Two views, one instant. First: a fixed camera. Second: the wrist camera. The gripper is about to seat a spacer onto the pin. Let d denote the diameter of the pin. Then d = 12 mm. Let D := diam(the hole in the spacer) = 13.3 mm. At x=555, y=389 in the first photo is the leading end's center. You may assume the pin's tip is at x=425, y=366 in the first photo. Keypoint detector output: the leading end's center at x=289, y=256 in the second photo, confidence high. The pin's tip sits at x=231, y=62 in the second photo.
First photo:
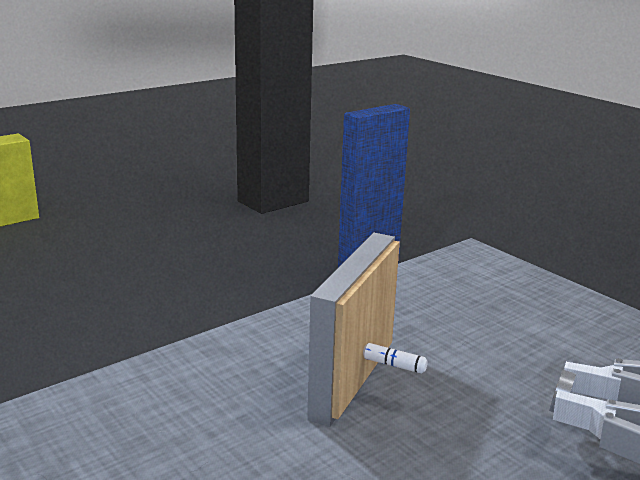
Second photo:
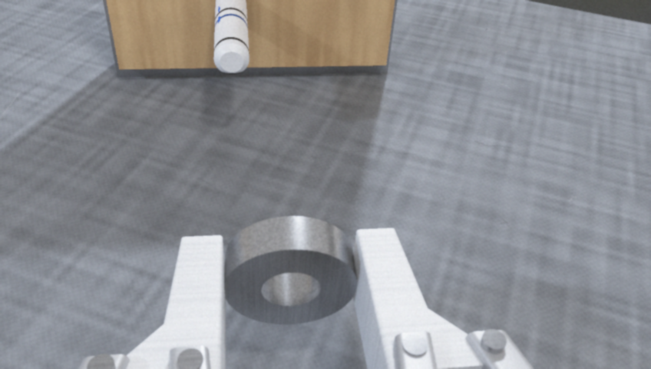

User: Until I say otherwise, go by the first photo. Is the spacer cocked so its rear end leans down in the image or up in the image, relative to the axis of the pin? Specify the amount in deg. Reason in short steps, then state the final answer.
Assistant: Leading end at x=555, y=389
10 mm back along its center line: x=570, y=395
If it were straight, that would be at x=570, y=393
The difference has a component of 1.5 px down in the image
At about 1.48 px/mm, that's 1.5 / 1.48 = 1.0 mm
Its rear end leans asin(1.0 / 10) = 6° that way, so its leading end points up in the image
Answer: Down, 6°
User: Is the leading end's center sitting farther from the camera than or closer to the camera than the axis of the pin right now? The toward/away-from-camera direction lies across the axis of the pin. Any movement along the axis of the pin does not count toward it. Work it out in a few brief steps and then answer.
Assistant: The first photo: leading end at x=555, y=389, pin at x=425, y=366
The second photo: leading end at x=289, y=256, pin at x=231, y=62
Let g be the gap along the axis, d the offset away from the first photo's camera, and s the offset downward in the first photo
s ≈ -6.4 mm
In the first photo it looks 89.4 mm out along the axis: 0.98 g + 0.2 d = 89.4
In the second photo it looks 13.0 mm across the axis (right is positive): 0.86 d - 0.52 s = 13.0
Solving: g = 88.9 mm, d = 11.2 mm
Answer: Farther
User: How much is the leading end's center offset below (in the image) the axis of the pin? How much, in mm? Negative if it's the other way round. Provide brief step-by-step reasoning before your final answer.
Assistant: Leading end at x=555, y=389, pin at x=425, y=366
Gap along the axis ≈ 88.9 mm
Pushed straight on, it lands at x=430, y=358
Its miss has a component of 8.9 px up in the image
Scale that way ≈ 1.4 px/mm
Offset = 8.9 / 1.4 = 6.4 mm
Answer: -6.4
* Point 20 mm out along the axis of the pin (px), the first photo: x=453, y=373
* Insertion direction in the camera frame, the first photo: [-0.91, -0.19, 0.37]
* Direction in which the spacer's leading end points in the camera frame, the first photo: [-0.89, -0.29, 0.35]
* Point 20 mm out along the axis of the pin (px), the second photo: x=232, y=94
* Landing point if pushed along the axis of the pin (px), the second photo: x=269, y=63
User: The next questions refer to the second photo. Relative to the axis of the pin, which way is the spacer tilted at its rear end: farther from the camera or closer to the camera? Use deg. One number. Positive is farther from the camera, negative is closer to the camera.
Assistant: 6
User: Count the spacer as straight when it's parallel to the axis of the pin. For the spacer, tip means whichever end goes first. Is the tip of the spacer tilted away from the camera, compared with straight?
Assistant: No
